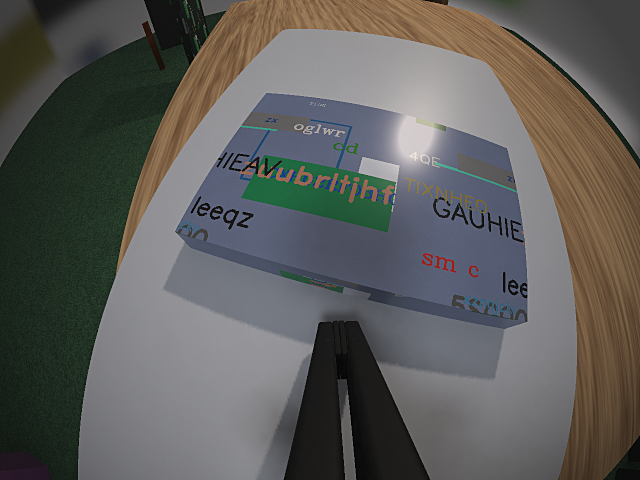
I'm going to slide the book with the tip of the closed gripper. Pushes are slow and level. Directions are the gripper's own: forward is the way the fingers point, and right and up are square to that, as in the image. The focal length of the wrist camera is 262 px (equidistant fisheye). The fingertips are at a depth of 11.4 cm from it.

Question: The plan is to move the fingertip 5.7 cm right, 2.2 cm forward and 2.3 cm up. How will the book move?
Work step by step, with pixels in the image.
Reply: The push goes from (338, 333) to (442, 264).
In the image, it goes mostly right.
The center of mass is at (374, 185). Projected to the push's height, it's at (373, 189).
The push's line passes below the center of mass.
Pushing right, below the center of mass, turns it counterclockwise.
Answer: It slides, and turns counterclockwise by about 20° (seen from above).

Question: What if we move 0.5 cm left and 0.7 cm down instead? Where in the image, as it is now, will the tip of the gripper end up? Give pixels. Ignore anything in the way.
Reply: (327, 345)

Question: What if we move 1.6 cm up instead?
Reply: (338, 304)
